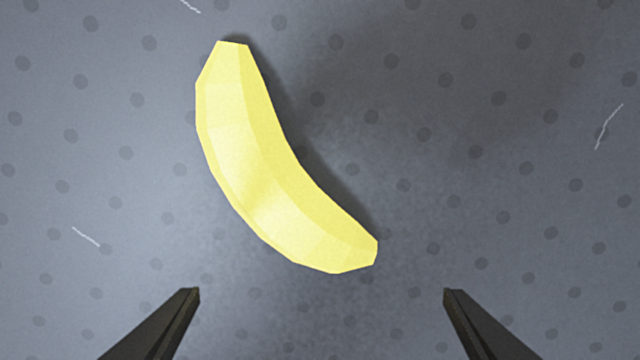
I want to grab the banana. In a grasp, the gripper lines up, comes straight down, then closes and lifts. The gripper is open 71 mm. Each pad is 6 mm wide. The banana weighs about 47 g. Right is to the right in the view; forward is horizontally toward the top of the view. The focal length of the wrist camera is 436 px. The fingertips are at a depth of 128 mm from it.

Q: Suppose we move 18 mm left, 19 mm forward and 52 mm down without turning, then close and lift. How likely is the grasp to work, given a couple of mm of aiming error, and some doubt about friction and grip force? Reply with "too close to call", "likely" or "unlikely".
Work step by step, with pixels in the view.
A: Open fingertips: (185, 182) and (365, 183)
Their height above the table: 9 mm
Way in: clear.
The fingers overlap it by 18 mm from their tips.
Width at the pads: 40 mm
Once gripped, the pads press on it about 15° from head-on.
Weight: about 47 g
Center of mass: (275, 179), 3 mm horizontally from the middle of where it's gripped
The pads can hold that.
Answer: likely
